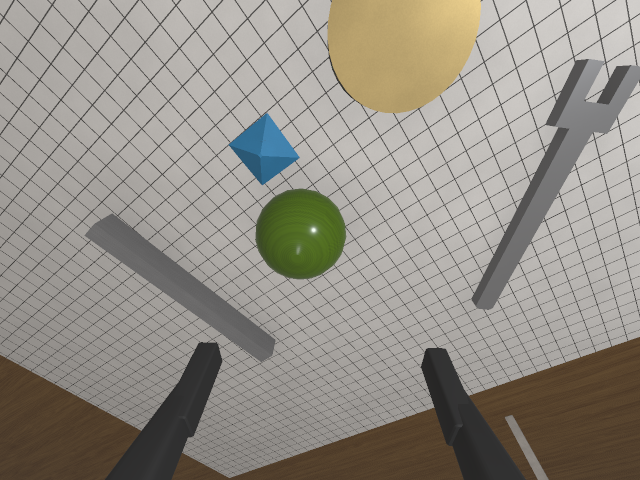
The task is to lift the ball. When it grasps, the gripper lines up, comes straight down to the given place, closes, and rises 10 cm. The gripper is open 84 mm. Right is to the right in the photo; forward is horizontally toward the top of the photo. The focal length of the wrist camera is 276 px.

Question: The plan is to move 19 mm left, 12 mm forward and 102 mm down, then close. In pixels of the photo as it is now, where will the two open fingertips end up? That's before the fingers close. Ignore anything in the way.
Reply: (240, 222) and (356, 223)

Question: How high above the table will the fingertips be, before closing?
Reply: 52 mm

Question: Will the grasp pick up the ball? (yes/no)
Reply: no

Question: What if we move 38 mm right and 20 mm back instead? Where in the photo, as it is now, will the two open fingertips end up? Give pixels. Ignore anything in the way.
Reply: (312, 384) and (501, 389)

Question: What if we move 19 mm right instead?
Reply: (266, 353) and (470, 358)

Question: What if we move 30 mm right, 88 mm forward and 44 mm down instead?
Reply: (294, 112) and (507, 113)

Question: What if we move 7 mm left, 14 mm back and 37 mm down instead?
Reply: (235, 312) and (385, 316)

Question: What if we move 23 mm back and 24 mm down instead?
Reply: (243, 342) and (401, 346)

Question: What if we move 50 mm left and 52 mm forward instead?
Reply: (41, 241) and (295, 246)

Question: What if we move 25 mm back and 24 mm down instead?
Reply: (244, 346) and (400, 350)

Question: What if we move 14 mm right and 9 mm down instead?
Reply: (259, 335) and (449, 340)
